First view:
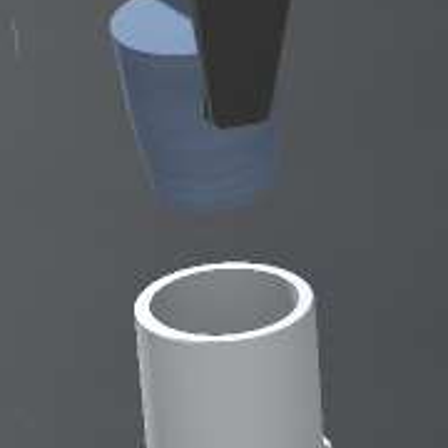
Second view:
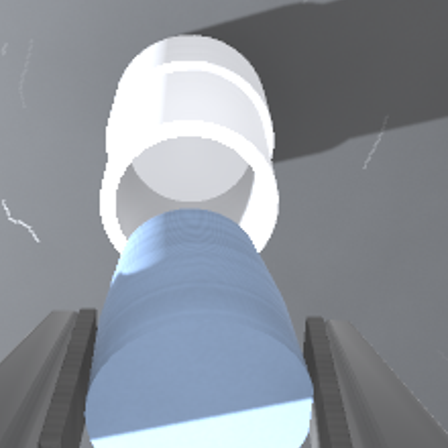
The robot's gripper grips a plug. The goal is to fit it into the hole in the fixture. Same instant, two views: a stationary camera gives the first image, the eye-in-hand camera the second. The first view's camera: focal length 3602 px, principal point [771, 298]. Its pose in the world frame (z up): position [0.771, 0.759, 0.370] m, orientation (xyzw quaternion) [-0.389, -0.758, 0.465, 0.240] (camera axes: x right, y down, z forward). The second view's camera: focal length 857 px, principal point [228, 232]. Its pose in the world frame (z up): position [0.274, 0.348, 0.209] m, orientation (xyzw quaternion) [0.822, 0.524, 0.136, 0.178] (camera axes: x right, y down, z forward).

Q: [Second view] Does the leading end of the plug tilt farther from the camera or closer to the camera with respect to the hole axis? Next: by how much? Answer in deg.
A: 5° closer
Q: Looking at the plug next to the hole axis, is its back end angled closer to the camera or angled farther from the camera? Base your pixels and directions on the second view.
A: farther
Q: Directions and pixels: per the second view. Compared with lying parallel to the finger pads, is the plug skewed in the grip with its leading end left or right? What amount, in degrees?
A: 5° left
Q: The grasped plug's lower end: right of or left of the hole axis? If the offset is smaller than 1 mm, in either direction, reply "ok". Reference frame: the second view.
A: ok
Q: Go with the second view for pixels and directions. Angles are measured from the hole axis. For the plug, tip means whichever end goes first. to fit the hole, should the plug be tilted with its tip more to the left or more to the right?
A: right
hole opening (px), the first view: [224, 301]
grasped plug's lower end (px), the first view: [215, 180]
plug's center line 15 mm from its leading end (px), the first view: [205, 109]
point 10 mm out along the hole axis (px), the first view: [221, 254]
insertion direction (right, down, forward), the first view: [0.00, 0.89, 0.45]
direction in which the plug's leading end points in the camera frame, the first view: [0.04, 0.85, 0.52]
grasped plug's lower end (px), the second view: [189, 269]
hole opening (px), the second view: [189, 206]
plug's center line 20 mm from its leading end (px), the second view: [195, 345]
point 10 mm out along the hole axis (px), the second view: [189, 229]
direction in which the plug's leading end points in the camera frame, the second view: [-0.08, -0.51, 0.86]
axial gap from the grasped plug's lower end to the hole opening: 25.4 mm
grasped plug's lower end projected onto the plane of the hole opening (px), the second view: [189, 206]
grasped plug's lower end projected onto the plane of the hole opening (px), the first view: [224, 301]
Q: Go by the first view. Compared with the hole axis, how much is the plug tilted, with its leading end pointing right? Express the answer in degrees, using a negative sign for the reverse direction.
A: 3
